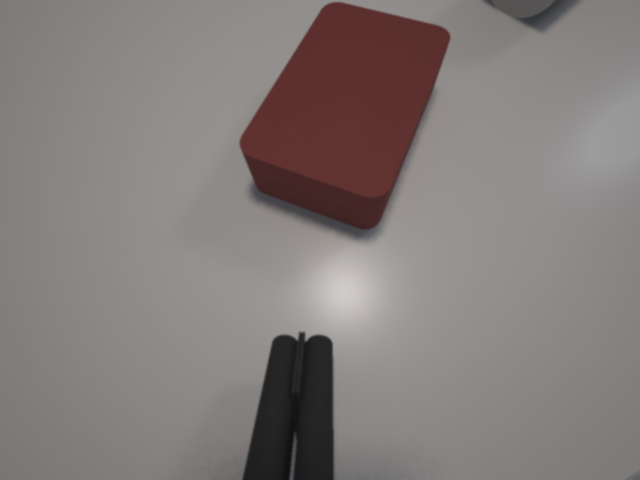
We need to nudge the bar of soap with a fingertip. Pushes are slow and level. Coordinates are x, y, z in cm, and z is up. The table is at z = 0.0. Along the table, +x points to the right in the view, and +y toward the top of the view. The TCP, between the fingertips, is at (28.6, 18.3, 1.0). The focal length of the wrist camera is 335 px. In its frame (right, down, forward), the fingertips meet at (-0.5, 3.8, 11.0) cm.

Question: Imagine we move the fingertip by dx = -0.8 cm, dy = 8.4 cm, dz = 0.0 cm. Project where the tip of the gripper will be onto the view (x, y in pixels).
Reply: (287, 146)

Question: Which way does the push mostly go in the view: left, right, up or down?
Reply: up

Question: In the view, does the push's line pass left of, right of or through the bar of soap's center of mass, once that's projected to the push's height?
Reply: Left of it

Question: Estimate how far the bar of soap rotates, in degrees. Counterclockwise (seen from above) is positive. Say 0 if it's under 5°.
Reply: -16

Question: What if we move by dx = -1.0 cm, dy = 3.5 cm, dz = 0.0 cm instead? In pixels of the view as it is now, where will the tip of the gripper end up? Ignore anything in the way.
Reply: (278, 254)

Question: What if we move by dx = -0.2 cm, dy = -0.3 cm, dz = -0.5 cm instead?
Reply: (300, 363)
